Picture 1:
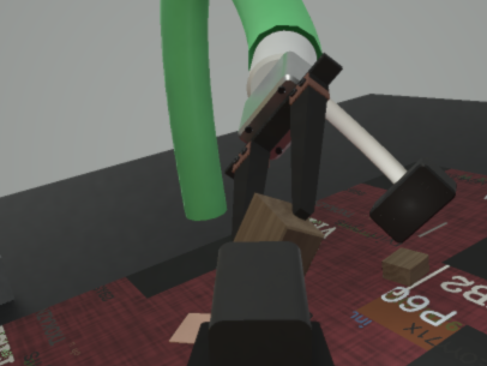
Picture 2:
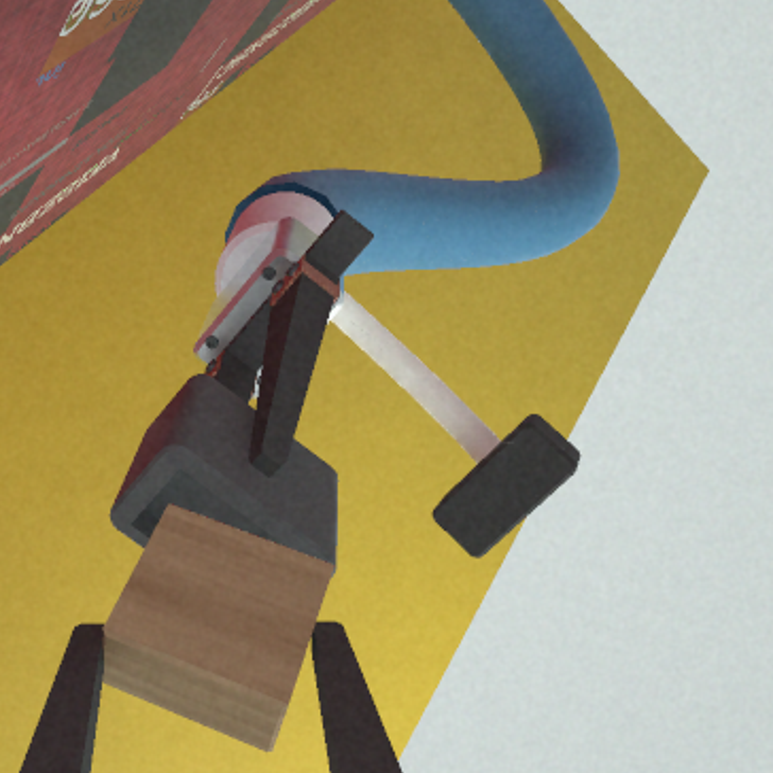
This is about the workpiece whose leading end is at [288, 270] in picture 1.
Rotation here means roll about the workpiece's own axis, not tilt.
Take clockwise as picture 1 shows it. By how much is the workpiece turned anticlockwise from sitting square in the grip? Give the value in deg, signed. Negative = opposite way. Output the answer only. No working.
7

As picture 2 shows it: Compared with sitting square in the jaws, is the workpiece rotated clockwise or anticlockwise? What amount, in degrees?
Clockwise, 7°

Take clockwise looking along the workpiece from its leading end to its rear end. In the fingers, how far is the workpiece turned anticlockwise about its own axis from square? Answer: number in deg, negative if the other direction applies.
7

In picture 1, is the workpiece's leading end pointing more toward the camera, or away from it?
Toward
